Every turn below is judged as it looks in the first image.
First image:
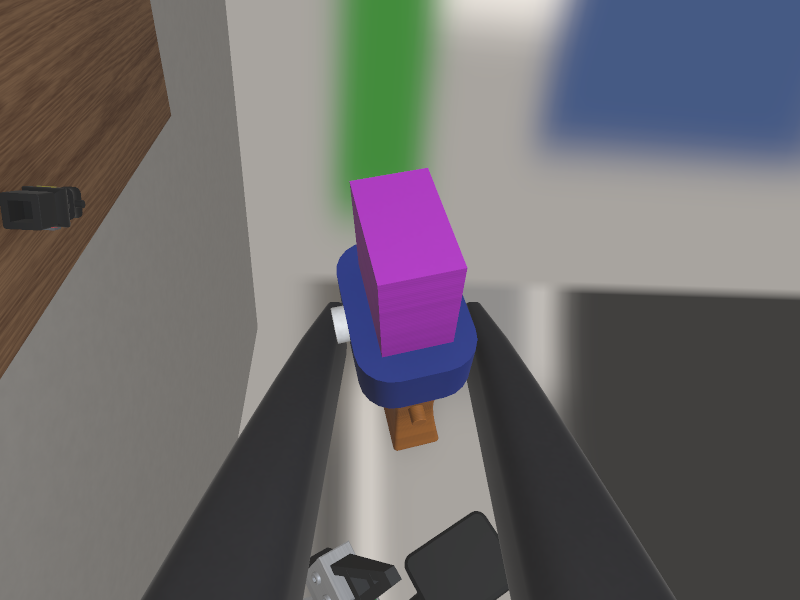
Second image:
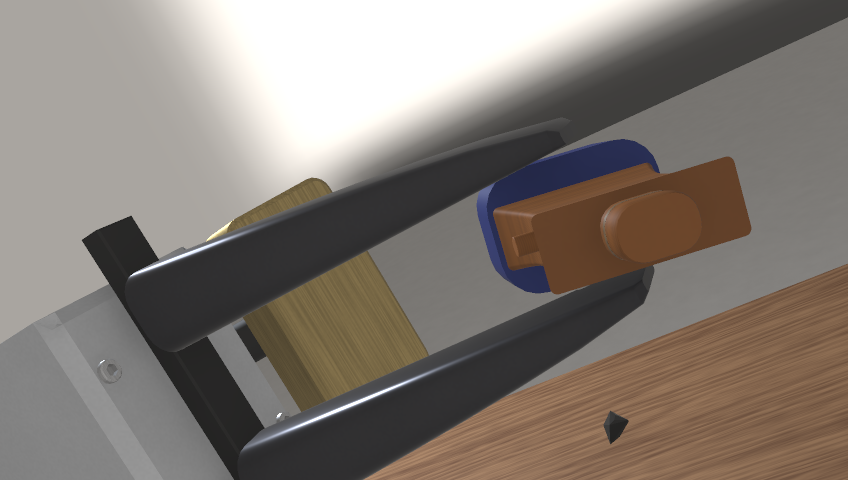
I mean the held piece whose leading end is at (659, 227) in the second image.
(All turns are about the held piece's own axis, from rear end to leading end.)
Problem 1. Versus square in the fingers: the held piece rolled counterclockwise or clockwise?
counterclockwise
